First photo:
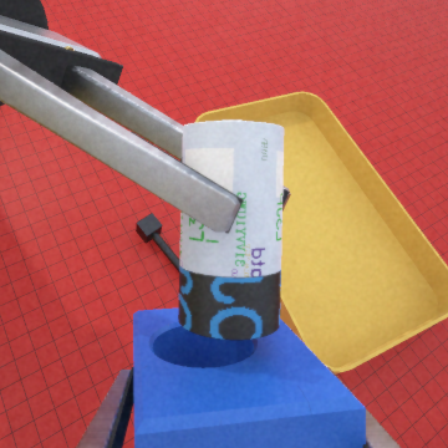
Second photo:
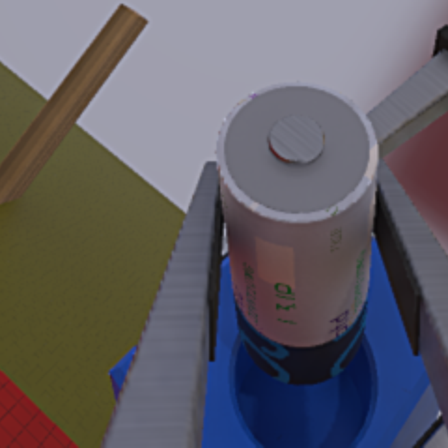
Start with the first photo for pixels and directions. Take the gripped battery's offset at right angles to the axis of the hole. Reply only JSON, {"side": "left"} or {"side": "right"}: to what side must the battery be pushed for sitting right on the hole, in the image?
{"side": "left"}
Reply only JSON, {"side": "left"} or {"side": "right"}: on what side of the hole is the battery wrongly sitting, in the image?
{"side": "right"}
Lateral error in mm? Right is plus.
6.7 mm
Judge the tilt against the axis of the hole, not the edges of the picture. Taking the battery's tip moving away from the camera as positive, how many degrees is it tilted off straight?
-3°
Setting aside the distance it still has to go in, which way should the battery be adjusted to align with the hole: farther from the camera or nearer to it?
Farther
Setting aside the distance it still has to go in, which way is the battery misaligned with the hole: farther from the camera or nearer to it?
Nearer
